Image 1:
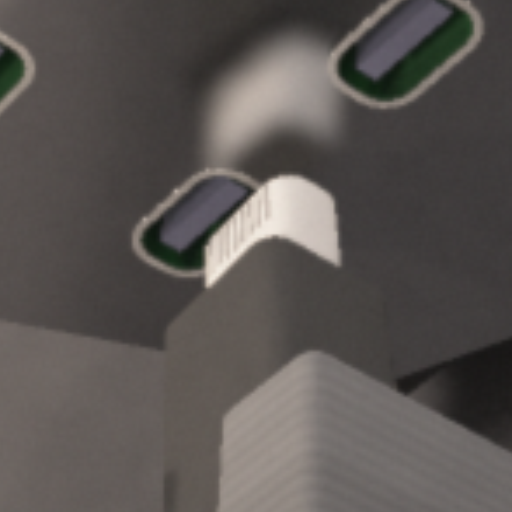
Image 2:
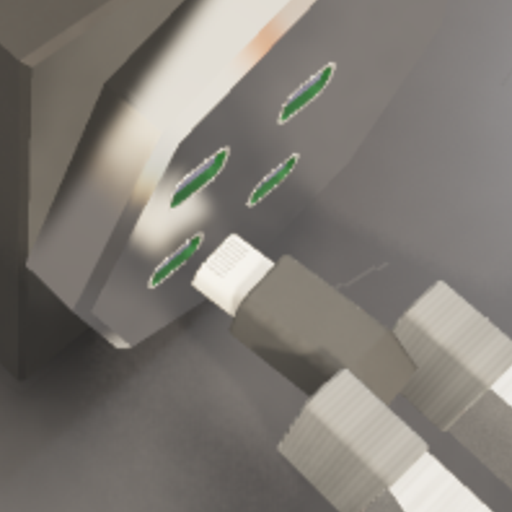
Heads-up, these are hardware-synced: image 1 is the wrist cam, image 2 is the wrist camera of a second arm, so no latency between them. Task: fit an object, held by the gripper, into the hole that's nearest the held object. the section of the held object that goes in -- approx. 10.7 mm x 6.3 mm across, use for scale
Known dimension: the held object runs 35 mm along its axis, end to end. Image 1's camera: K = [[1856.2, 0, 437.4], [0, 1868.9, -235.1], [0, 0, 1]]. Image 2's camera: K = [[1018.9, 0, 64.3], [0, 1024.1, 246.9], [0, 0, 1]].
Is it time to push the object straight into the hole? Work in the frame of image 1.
Not yet. Swing the object's back end 3° to the left and 4° away from the viewer, pivoting on its tip. Move the object 5.1 mm to the left and 3.3 mm away from the viewer. Then slide it straight in.
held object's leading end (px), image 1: (270, 226)
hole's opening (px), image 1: (204, 223)
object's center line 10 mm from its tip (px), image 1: (276, 325)
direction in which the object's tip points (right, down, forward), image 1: [-0.12, -0.49, 0.86]
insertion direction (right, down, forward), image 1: [-0.06, -0.55, 0.83]
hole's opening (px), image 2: (176, 260)
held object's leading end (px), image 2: (213, 259)
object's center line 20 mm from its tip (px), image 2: (312, 335)
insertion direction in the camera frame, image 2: [-0.68, -0.65, 0.35]
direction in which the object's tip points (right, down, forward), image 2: [-0.74, -0.60, 0.32]
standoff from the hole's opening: 3.3 mm
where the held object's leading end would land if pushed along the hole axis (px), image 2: (198, 246)
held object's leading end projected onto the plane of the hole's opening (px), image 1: (271, 194)
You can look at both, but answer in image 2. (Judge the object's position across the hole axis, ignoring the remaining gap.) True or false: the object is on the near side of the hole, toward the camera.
False
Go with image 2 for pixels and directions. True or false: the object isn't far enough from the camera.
False
